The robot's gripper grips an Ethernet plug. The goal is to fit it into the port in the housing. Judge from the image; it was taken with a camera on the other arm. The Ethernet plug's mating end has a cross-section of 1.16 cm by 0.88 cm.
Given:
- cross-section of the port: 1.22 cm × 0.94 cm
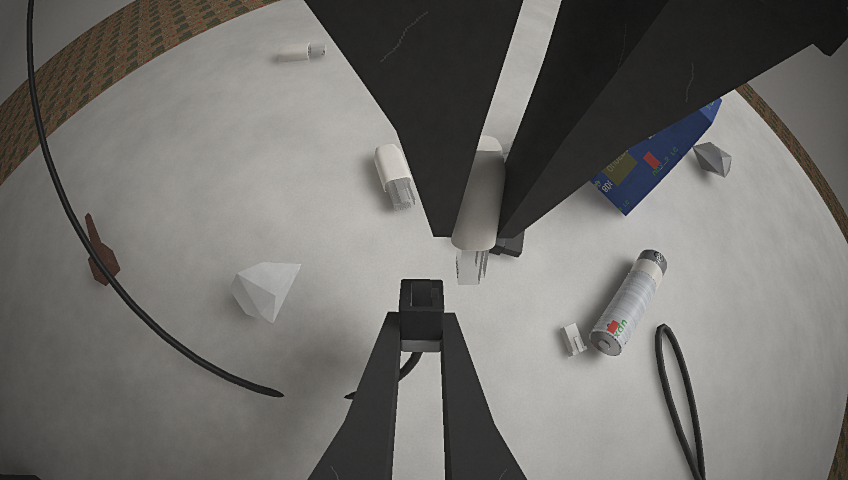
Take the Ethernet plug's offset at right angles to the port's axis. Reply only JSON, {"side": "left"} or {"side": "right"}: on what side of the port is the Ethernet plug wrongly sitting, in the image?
{"side": "right"}
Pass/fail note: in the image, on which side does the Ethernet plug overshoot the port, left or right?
Right
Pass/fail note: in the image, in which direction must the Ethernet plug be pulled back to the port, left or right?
Left
